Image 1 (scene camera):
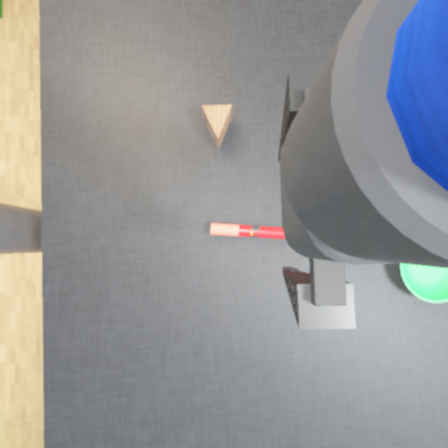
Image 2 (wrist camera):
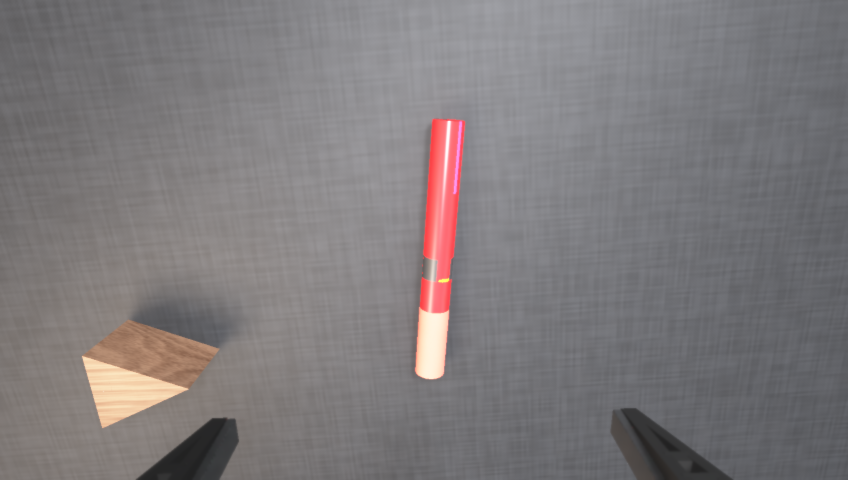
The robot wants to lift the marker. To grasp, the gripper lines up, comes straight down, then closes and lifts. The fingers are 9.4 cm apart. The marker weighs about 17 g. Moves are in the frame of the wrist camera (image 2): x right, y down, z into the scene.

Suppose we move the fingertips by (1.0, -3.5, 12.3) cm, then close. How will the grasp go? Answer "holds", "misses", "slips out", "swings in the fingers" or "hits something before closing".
misses

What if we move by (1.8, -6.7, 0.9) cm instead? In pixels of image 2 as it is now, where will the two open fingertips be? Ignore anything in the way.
(316, 166) and (664, 159)

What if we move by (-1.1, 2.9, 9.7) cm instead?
(297, 408) and (504, 403)

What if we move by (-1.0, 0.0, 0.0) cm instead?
(198, 429) and (571, 420)

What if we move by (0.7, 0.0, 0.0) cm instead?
(265, 429) and (637, 420)
